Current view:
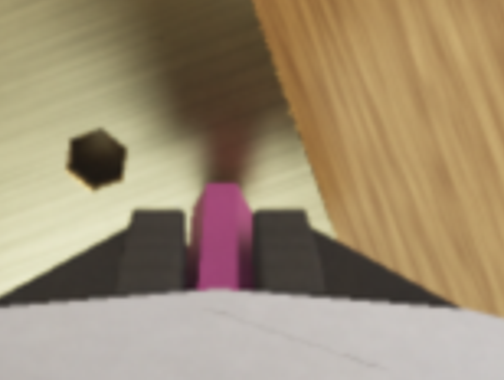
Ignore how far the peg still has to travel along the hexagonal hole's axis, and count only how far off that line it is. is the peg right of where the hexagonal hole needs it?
yes
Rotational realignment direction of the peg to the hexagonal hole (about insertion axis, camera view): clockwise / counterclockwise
counterclockwise
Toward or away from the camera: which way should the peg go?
Toward the camera
